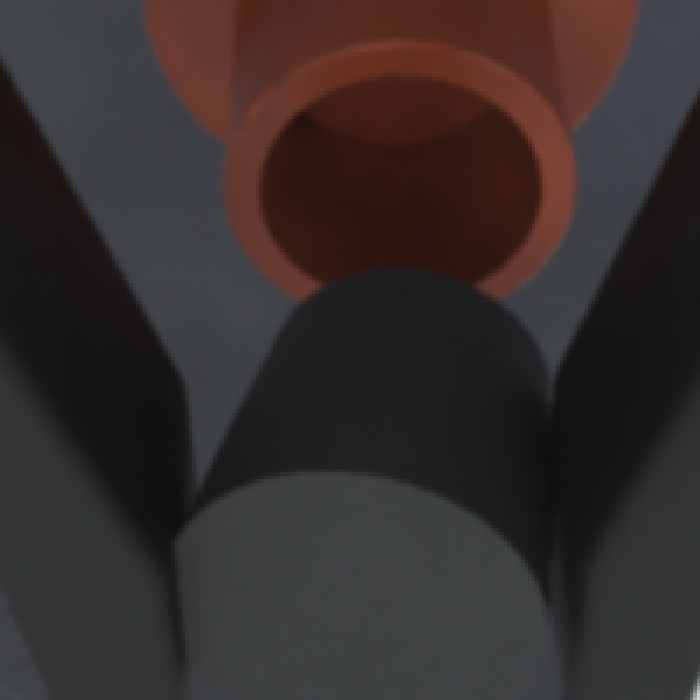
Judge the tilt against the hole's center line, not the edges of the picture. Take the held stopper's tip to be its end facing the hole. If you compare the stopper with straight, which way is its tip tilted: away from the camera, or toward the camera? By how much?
Away from the camera, 5 degrees
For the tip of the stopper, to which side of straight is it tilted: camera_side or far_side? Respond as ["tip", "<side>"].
["tip", "far_side"]
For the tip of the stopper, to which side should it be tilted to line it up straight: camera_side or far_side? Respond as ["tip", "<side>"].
["tip", "camera_side"]
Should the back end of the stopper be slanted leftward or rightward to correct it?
It should be slanted rightward.
